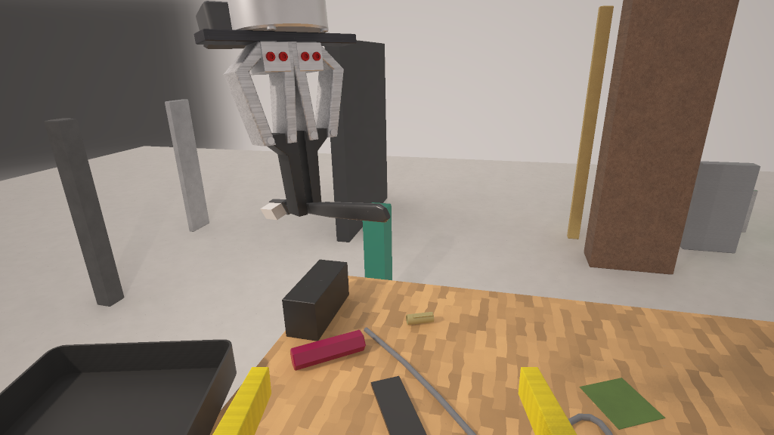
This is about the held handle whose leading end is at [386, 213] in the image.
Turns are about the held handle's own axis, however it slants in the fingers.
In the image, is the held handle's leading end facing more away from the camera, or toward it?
Toward
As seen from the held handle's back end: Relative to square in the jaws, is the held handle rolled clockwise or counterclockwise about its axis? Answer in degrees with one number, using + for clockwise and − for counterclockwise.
19
